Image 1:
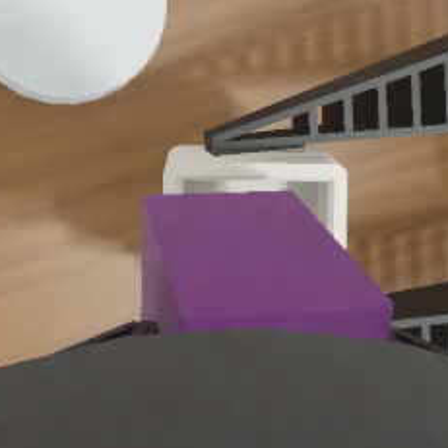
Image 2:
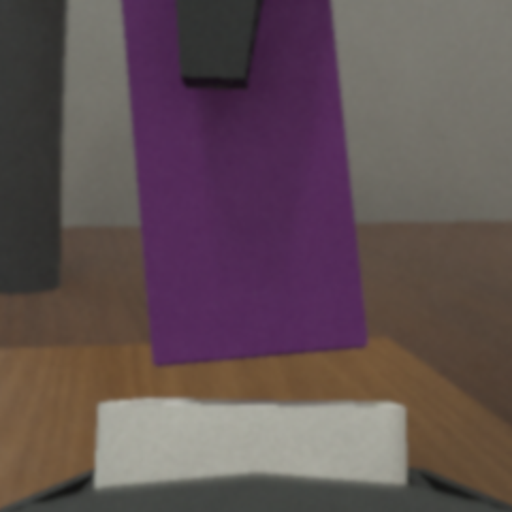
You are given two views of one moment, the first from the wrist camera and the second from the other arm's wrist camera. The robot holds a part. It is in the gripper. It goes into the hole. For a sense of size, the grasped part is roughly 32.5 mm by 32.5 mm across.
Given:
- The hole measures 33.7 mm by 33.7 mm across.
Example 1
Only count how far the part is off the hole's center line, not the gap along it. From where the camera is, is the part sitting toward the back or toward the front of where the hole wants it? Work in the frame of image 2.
back
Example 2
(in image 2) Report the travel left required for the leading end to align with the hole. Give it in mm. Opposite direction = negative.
+1.0
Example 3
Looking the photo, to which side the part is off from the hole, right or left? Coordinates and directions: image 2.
Right
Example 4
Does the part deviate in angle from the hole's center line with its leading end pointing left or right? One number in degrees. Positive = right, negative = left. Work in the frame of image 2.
+6
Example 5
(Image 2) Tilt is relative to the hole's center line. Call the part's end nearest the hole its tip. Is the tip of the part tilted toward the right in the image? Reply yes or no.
yes
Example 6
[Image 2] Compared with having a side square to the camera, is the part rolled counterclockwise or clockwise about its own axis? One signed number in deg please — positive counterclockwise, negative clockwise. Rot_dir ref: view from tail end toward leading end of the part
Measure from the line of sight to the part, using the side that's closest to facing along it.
-4
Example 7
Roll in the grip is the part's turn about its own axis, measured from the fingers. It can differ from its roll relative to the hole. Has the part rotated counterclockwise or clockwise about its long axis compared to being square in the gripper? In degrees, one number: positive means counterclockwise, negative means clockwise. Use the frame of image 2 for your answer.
-1
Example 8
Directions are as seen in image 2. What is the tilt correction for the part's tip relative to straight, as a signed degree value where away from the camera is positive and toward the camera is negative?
-9°
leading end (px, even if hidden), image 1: (216, 263)
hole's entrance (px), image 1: (254, 254)
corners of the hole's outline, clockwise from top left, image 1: (181, 180), (329, 182), (325, 326), (179, 326)
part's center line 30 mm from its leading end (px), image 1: (244, 322)
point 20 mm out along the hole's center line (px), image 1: (259, 279)
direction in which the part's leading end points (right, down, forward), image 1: [-0.22, -0.15, 0.96]
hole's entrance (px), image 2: (259, 402)
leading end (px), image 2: (266, 344)
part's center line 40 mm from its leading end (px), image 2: (243, 107)
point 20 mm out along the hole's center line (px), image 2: (261, 274)
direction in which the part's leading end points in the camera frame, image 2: [0.10, 0.99, -0.09]
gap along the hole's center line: 9.2 mm
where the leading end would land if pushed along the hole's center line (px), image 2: (266, 401)
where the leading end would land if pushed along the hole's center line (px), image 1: (215, 252)
